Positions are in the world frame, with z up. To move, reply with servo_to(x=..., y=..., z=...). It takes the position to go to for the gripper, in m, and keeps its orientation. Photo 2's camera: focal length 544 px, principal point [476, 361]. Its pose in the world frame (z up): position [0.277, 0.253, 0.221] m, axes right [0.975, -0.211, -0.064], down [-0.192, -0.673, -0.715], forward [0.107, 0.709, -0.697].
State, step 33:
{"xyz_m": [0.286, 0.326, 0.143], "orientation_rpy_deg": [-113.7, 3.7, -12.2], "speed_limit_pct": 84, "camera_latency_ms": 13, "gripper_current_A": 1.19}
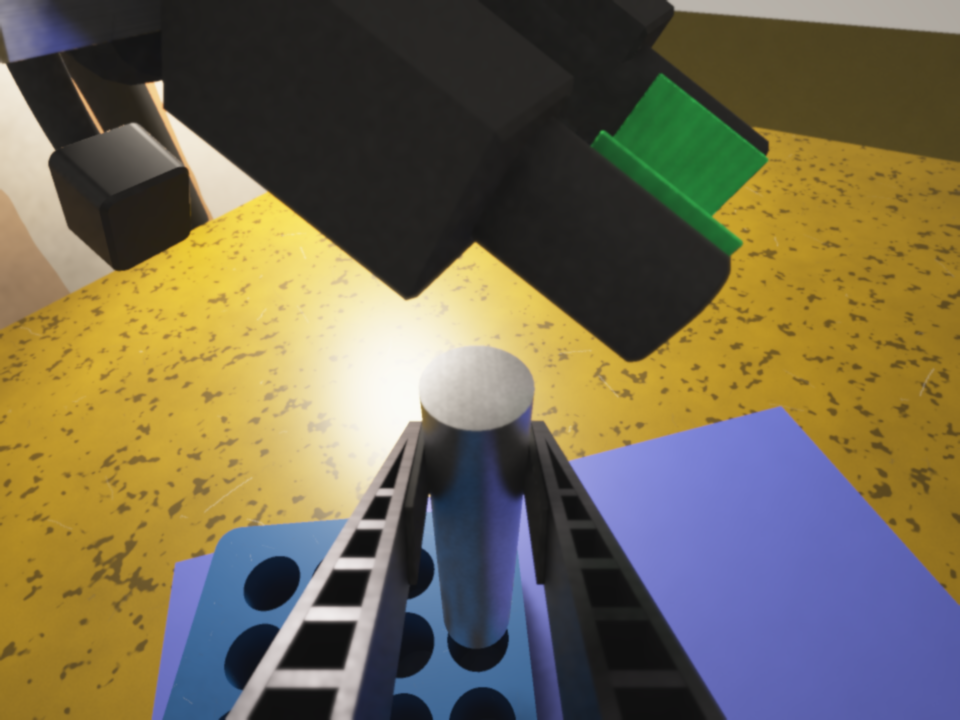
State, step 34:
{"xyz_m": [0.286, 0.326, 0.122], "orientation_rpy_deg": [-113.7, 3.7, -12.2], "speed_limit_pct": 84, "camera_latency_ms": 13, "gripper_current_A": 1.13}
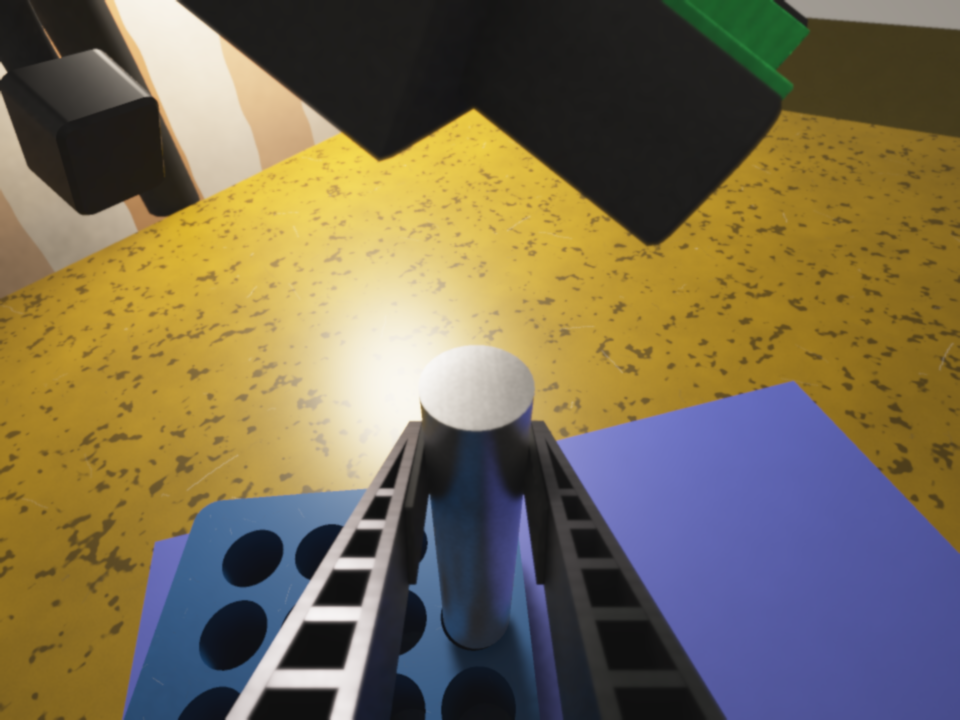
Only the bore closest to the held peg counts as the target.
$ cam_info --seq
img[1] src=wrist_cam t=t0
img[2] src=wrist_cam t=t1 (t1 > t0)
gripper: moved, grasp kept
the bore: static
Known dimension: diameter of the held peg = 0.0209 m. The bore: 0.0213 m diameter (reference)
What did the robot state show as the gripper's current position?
[0.286, 0.326, 0.122]
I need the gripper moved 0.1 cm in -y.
servo_to(x=0.286, y=0.325, z=0.122)
